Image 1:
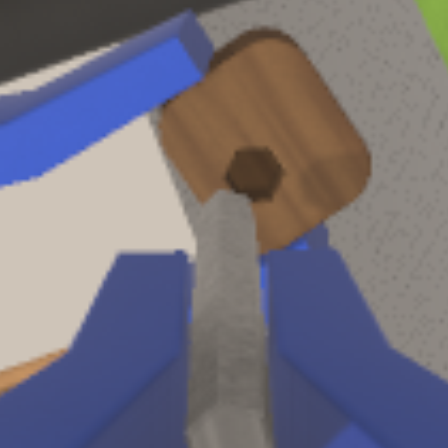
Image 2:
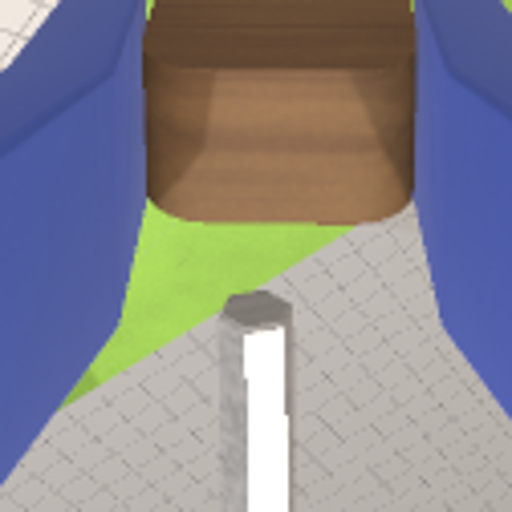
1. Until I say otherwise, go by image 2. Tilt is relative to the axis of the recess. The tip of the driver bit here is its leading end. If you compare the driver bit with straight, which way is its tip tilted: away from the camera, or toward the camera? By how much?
Away from the camera, 3 degrees
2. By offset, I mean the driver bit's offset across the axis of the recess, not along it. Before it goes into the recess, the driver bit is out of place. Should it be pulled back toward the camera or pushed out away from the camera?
Pushed out
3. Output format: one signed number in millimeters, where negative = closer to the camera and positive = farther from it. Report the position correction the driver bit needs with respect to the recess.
5.3
